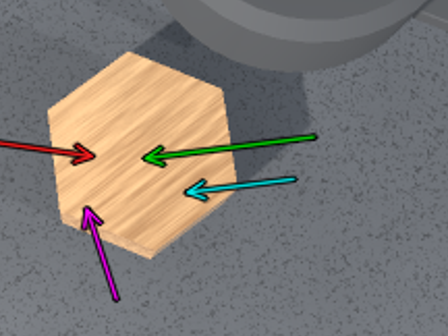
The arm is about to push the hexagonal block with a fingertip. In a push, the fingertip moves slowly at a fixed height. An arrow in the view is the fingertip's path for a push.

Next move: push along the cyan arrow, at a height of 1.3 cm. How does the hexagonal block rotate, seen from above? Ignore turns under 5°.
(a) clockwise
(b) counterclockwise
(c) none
a
